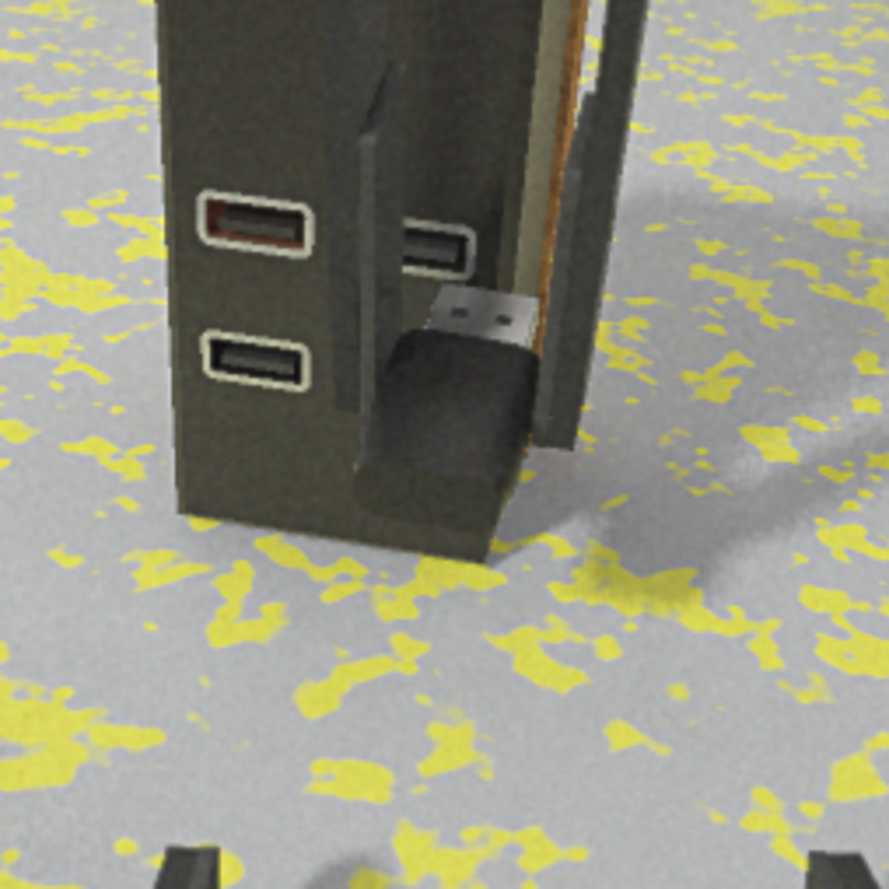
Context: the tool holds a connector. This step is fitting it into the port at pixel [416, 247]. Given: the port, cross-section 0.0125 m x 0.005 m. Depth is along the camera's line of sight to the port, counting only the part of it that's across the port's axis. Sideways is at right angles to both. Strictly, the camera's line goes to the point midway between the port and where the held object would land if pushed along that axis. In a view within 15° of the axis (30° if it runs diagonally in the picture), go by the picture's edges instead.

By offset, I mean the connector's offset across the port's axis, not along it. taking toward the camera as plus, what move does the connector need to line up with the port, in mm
+2 mm

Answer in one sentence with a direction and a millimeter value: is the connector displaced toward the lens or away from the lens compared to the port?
It is displaced 2 mm away from the lens.

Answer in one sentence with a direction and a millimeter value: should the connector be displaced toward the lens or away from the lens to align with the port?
It should be displaced 2 mm toward the lens.

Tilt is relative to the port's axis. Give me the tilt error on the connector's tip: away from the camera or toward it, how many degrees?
Toward the camera, 9°

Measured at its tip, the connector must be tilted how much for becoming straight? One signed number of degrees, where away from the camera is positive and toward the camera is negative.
+9°

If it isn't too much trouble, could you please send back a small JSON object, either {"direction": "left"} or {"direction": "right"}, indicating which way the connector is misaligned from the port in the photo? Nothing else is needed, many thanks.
{"direction": "right"}

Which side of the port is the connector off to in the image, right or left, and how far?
Right, 11 mm

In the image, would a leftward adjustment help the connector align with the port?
Yes
